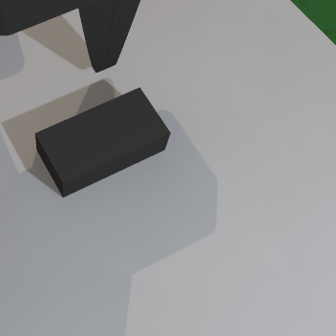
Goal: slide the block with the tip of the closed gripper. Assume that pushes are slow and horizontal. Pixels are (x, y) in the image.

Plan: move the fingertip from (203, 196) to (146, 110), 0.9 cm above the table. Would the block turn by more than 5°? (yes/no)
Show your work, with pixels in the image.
In the image, it goes mostly up.
The center of mass is at (101, 141).
The push's line passes right of the center of mass.
Pushing up, right of the center of mass, turns it counterclockwise.
Answer: yes
